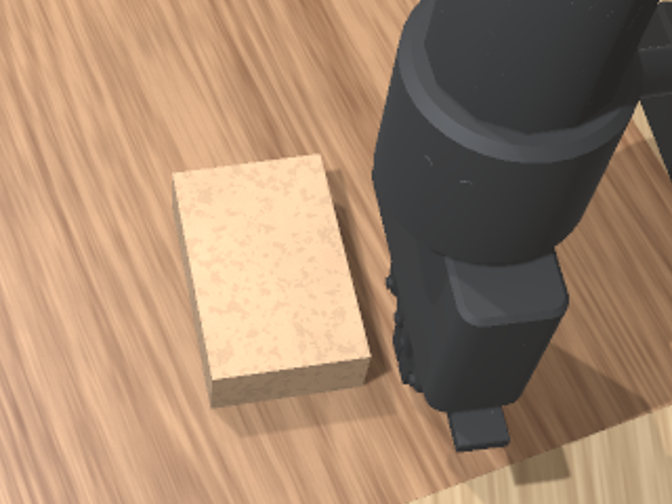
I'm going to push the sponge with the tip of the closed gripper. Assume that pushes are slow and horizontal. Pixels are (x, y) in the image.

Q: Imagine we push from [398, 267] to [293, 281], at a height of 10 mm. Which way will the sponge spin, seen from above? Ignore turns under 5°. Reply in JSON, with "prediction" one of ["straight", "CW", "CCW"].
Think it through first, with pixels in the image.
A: In the image, it goes mostly left.
The center of mass is at [266, 278]. Projected to the push's height, it's at [265, 282].
The push's line passes through the center of mass.
Pushing left, through the center of mass, slides it with almost no turn.
Answer: {"prediction": "straight"}
